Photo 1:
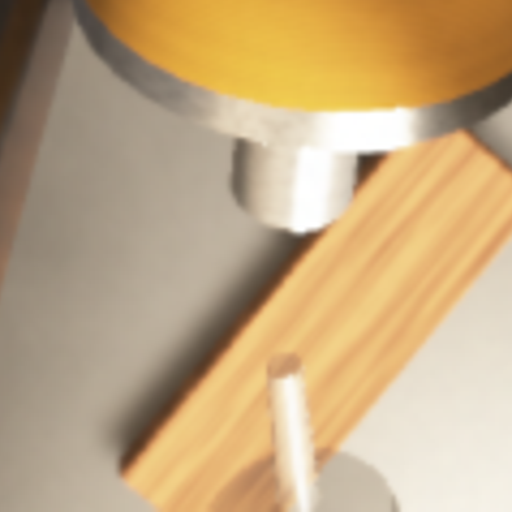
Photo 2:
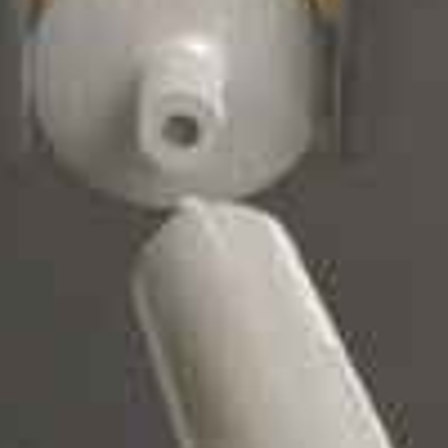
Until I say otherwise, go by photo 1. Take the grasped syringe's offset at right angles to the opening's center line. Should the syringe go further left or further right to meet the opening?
left
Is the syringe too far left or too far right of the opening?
right
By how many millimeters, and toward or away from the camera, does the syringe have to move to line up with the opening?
1 mm toward the camera.
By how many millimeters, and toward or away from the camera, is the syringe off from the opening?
1 mm away from the camera.
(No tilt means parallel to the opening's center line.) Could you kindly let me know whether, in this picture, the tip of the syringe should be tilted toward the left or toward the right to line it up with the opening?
The tip should be tilted toward the right.
